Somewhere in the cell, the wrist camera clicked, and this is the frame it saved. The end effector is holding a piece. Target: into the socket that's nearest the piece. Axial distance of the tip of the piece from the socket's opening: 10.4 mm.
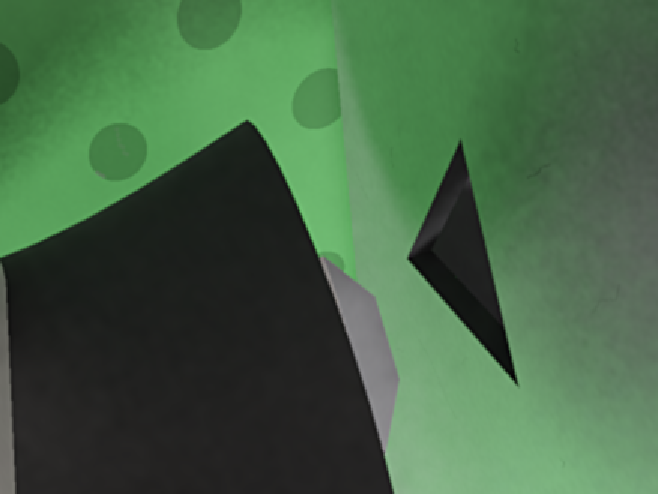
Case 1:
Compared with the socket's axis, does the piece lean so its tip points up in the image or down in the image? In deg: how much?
up, 0.2°

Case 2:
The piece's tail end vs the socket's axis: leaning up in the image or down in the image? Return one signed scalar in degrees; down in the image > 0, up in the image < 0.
0.2

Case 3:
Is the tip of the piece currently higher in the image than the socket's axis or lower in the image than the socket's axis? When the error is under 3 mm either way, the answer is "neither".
lower

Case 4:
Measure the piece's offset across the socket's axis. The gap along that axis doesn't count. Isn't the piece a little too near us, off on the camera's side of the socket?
Yes

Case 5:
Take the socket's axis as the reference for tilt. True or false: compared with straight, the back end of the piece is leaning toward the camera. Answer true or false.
false

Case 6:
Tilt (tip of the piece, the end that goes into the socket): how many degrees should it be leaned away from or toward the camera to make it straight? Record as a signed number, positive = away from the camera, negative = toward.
4.7°

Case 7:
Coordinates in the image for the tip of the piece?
(380, 334)

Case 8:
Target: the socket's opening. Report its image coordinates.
(458, 264)

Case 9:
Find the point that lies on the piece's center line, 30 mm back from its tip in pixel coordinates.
(88, 434)

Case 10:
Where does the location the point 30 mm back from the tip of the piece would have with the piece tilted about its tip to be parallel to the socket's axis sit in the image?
(85, 435)

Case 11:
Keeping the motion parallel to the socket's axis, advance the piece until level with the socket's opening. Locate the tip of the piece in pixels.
(488, 297)

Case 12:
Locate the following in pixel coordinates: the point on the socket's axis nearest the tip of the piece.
(356, 300)
